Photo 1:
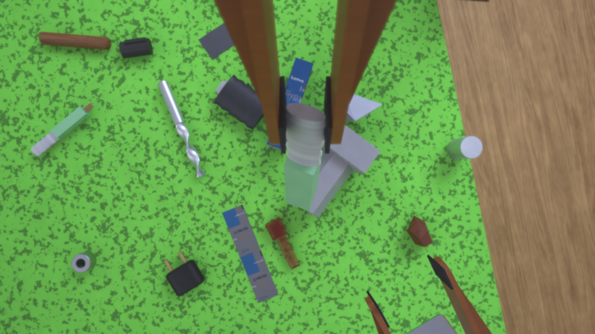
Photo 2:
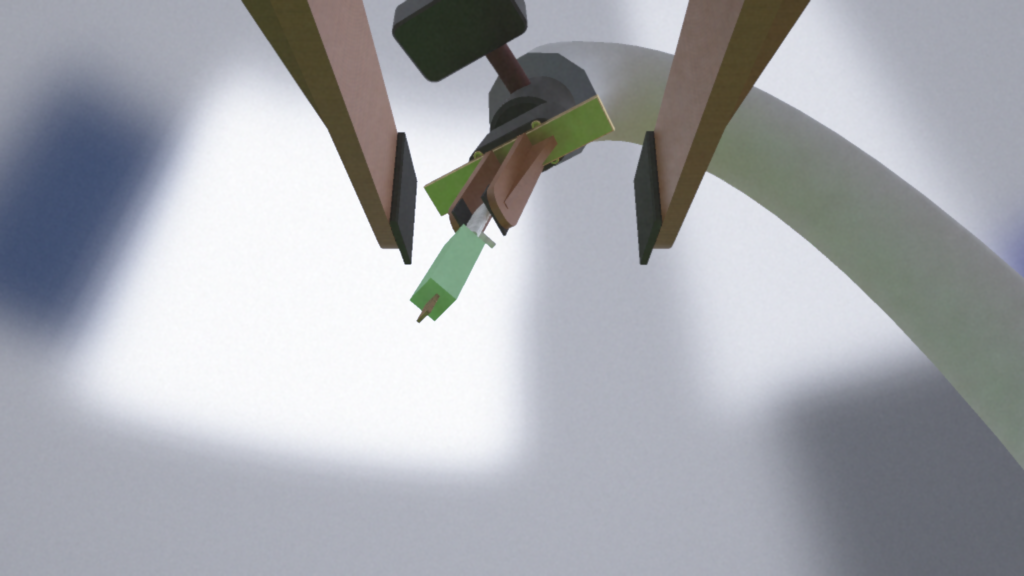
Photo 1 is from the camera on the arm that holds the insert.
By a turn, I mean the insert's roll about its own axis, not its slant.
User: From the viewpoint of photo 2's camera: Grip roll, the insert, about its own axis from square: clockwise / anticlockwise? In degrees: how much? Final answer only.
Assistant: 19.1 degrees anticlockwise
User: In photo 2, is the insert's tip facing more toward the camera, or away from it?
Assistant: Toward
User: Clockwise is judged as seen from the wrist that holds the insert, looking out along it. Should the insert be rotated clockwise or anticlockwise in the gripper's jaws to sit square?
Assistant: Anticlockwise
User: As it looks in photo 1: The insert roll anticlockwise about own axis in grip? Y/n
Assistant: No
